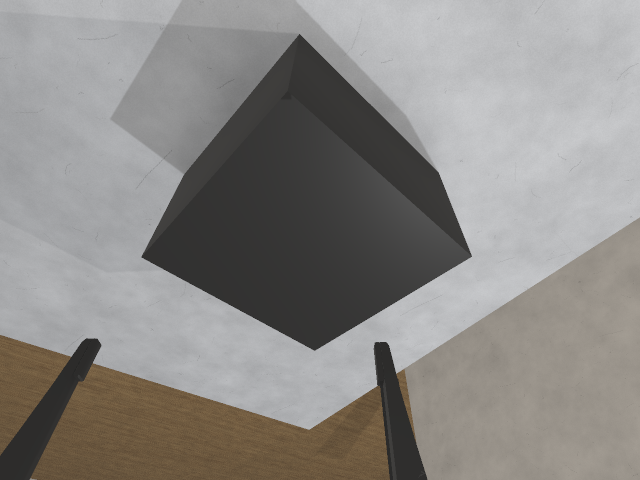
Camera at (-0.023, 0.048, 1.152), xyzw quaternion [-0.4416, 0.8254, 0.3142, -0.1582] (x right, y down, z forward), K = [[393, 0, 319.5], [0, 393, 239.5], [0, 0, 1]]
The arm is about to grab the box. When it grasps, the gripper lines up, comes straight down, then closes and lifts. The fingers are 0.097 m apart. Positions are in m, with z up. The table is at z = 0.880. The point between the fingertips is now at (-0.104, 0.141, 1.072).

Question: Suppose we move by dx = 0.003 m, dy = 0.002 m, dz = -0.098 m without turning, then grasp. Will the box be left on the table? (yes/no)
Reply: yes

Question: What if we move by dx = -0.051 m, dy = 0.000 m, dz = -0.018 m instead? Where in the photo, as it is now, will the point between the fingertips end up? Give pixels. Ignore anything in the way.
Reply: (319, 364)

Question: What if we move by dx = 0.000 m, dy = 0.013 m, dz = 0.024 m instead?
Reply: (191, 421)
